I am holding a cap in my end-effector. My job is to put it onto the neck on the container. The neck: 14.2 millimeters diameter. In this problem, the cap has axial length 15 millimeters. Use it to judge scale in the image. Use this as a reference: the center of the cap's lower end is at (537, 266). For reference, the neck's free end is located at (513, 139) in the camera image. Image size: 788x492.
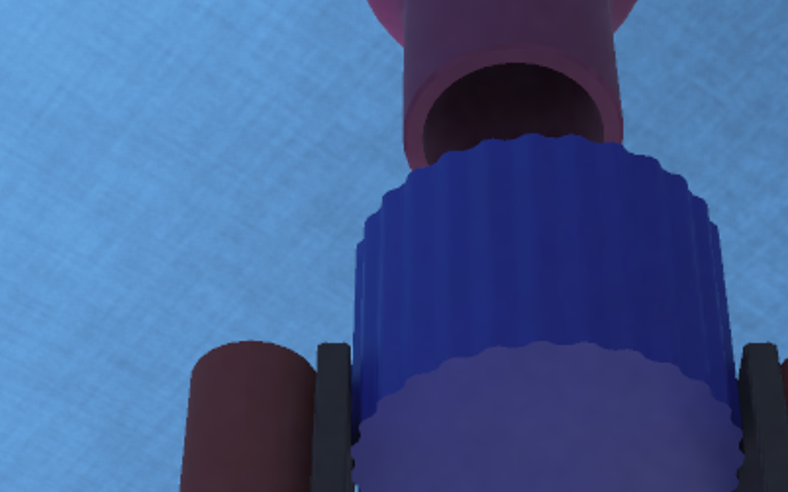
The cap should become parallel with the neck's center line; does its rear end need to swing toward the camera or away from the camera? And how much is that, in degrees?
Toward, 7.7°
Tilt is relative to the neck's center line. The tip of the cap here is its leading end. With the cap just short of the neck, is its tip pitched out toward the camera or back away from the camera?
Out toward the camera
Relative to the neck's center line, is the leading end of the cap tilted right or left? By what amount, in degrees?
Right, 0.7°
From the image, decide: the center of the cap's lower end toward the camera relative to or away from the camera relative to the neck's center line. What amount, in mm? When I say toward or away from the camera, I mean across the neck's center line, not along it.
Away, 0.1 mm
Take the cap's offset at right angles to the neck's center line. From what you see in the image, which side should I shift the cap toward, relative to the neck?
The left
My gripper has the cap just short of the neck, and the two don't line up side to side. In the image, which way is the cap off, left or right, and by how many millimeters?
Right, 1.1 mm
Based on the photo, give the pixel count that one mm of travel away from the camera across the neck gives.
12.7
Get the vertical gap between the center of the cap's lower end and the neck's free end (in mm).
12.6 mm
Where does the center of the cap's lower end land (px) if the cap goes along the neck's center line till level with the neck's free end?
(529, 139)
